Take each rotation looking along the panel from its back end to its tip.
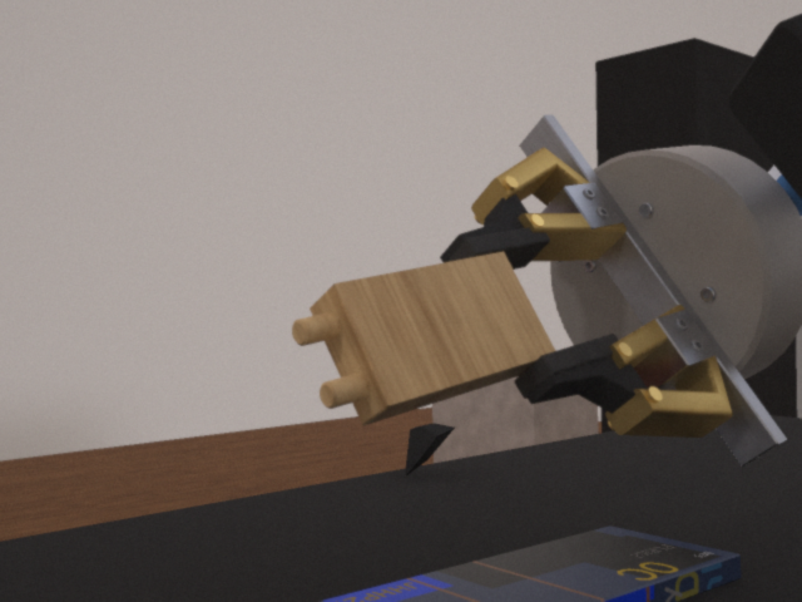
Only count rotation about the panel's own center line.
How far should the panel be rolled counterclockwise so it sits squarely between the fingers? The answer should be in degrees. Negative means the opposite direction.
-7

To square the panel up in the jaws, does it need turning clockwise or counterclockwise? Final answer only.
clockwise
